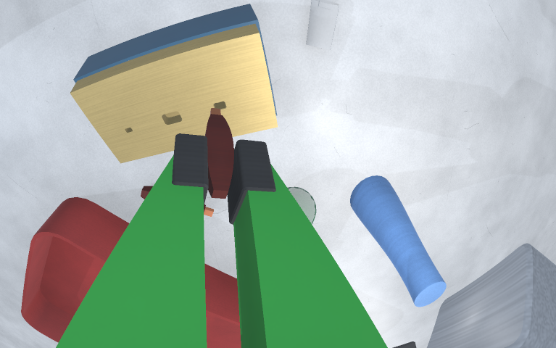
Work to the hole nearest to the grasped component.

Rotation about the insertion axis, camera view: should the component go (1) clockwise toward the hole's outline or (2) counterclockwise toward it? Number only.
2
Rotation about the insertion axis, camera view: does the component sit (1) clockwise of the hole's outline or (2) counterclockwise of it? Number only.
1
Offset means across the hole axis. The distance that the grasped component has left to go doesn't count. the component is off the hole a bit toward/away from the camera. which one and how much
away, 1 mm
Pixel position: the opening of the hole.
[219, 105]
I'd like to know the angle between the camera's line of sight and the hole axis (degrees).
37°
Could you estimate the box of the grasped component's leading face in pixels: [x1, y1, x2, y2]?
[209, 107, 220, 114]
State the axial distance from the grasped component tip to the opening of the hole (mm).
1 mm
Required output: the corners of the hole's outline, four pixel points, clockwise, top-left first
[213, 104], [224, 101], [226, 107], [215, 110]
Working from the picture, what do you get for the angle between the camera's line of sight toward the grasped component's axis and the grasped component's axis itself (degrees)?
38°
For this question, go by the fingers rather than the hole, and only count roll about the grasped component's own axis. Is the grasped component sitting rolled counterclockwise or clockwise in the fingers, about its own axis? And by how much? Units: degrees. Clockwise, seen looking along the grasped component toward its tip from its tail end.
Hard to tell from this view: probably between 24° clockwise and 6° counterclockwise. I'd look again from closer, or from another side.
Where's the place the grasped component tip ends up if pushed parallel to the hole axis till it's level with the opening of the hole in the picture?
[215, 109]
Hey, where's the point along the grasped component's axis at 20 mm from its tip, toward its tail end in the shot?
[217, 146]
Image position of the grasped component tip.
[215, 111]
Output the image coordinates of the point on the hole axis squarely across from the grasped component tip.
[219, 107]
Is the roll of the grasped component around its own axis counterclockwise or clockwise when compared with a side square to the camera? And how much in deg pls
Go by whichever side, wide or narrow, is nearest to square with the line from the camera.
Can't tell exactly from this view: probably between 35° clockwise and 5° clockwise. I'd look again from closer, or from another side.
